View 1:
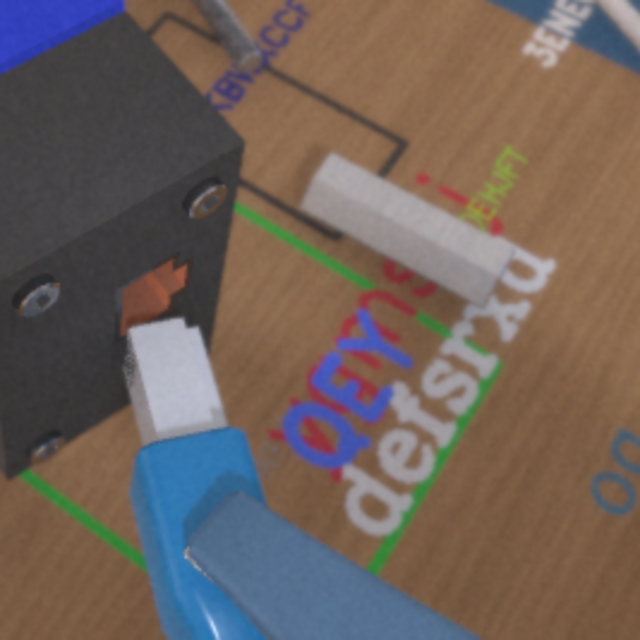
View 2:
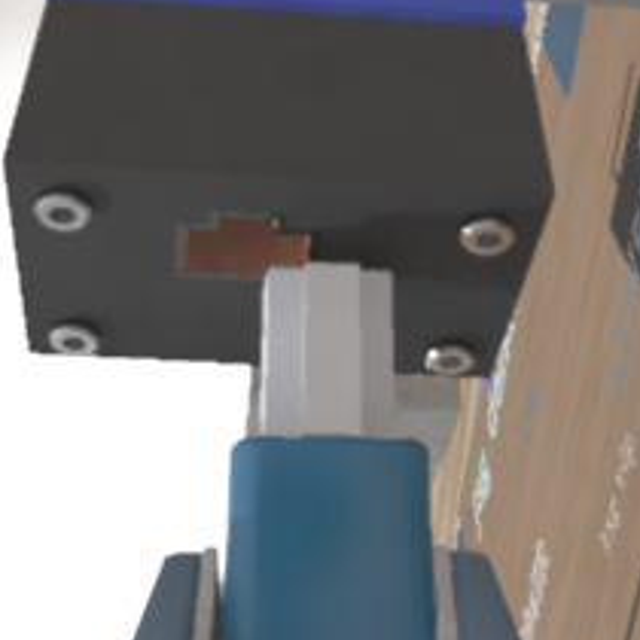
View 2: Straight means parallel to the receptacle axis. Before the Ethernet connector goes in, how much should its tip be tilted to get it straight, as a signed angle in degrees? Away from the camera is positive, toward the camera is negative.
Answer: +21°

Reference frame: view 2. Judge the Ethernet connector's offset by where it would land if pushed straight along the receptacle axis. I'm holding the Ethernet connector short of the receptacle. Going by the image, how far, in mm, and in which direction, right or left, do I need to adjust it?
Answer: 7.9 mm, left

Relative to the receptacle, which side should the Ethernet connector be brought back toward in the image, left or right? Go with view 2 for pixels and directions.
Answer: Left
